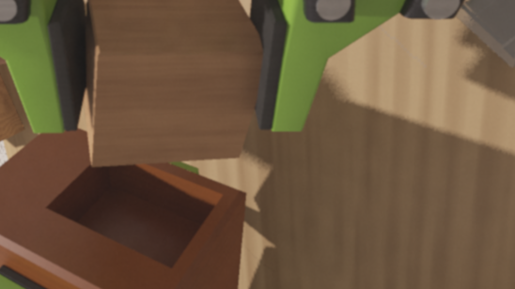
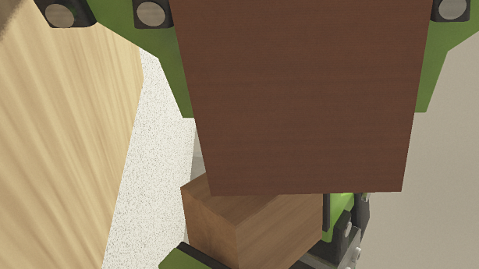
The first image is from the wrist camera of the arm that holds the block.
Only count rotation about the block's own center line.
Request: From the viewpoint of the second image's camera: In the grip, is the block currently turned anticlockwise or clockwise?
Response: clockwise
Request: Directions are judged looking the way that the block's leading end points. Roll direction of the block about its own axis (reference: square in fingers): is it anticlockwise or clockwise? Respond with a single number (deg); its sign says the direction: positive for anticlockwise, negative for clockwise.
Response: 11.1
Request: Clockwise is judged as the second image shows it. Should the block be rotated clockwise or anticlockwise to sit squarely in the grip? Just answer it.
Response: anticlockwise
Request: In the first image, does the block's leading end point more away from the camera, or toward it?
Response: away
